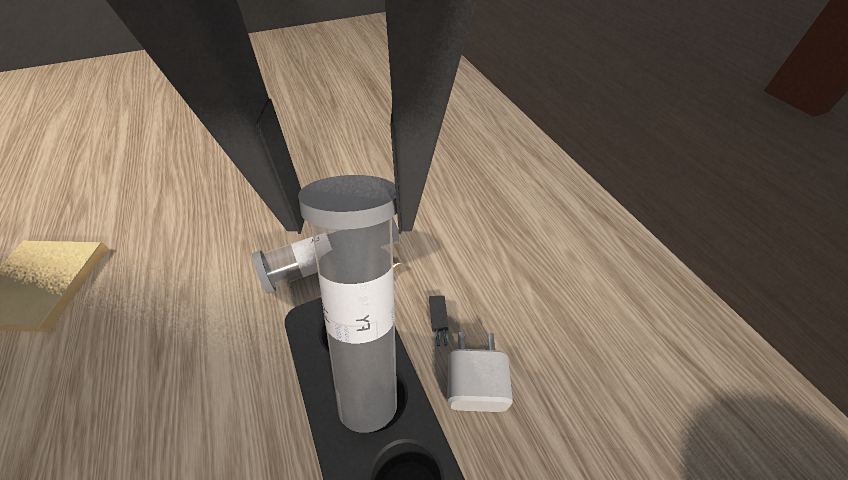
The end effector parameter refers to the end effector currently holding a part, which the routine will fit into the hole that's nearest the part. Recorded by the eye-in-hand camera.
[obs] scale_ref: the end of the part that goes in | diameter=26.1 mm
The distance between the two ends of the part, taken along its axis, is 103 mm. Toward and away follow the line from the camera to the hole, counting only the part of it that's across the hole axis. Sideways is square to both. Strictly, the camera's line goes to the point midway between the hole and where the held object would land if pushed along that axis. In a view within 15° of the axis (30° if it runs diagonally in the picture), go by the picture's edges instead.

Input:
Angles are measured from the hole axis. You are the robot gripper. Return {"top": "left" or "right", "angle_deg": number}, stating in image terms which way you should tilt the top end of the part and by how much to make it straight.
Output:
{"top": "left", "angle_deg": 9}
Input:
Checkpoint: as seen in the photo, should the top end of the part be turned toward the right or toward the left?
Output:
left
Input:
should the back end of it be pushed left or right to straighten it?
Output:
left
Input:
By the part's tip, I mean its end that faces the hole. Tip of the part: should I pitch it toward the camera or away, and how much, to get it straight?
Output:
Away, 19°
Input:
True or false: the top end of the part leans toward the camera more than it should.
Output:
False
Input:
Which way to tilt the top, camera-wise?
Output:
Toward the camera.
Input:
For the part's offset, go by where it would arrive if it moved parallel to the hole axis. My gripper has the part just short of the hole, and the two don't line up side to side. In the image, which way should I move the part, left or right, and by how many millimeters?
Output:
Right, 4 mm
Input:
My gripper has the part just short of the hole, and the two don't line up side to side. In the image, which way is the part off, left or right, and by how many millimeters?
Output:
Left, 4 mm
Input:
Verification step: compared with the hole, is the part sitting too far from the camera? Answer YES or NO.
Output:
NO
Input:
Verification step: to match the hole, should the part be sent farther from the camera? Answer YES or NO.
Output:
YES
